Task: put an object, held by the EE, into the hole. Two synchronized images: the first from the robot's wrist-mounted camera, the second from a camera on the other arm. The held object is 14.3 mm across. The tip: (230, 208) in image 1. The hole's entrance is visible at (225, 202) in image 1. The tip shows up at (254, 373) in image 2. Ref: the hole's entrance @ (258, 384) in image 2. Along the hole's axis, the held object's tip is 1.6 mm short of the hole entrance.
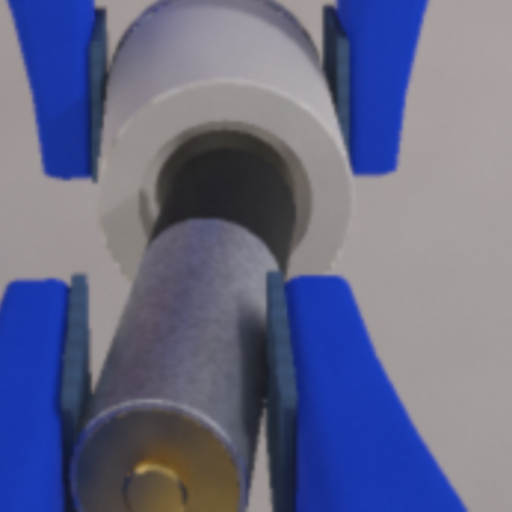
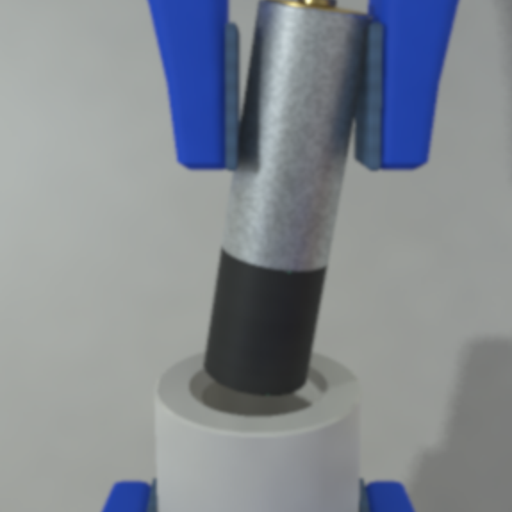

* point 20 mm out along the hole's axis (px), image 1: (233, 291)
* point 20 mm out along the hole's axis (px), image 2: (258, 244)

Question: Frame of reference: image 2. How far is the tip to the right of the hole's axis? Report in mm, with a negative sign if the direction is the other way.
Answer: 0
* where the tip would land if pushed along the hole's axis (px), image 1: (229, 202)
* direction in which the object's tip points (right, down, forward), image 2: [-0.15, 0.96, 0.25]
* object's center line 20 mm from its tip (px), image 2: (277, 235)
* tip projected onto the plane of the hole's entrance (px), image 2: (254, 384)

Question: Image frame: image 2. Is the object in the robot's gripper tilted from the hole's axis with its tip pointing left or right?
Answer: left

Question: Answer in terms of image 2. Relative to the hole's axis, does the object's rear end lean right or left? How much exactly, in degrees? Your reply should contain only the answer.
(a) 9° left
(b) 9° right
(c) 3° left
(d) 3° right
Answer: b
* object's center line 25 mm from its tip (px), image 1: (199, 324)

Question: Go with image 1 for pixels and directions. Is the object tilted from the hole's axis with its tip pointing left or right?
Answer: right

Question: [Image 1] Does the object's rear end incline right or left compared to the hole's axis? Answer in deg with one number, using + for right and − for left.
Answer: -9
